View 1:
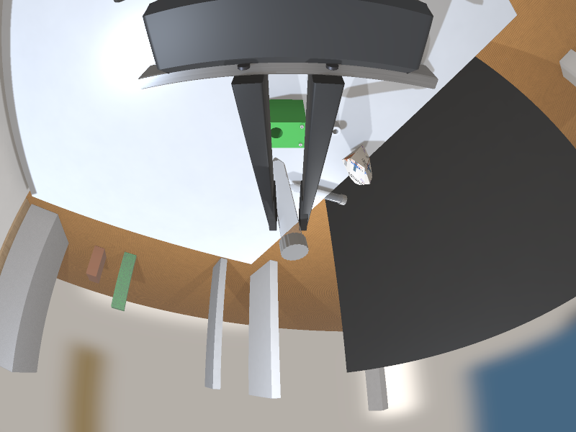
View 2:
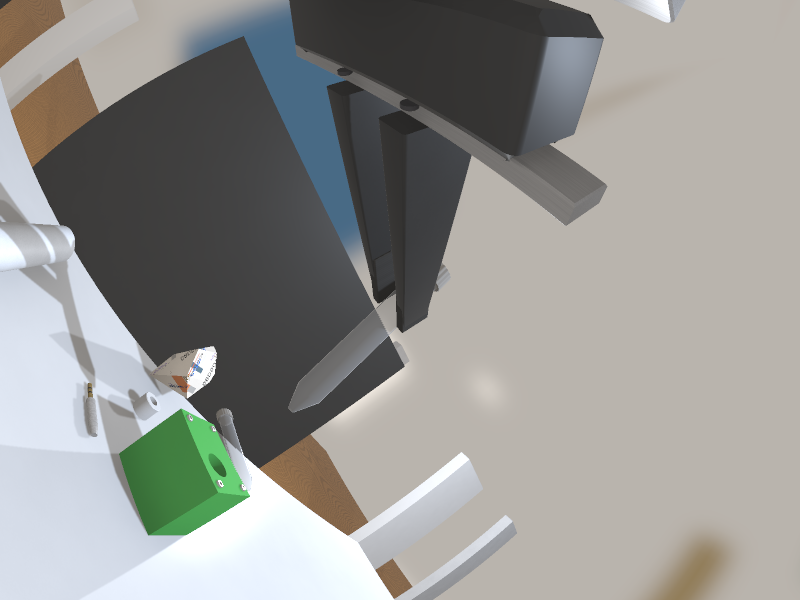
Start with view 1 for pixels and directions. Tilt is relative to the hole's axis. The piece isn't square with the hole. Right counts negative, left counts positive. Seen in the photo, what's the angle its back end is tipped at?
-6.5°
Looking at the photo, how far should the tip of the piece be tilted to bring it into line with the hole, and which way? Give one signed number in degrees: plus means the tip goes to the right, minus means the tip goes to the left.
6.5°
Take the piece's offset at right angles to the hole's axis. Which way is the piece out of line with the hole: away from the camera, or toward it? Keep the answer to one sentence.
It is out of line toward the camera.
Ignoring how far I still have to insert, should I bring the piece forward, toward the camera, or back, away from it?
I should bring it back.
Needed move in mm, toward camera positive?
-8.3 mm
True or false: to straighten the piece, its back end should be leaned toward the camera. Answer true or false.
false
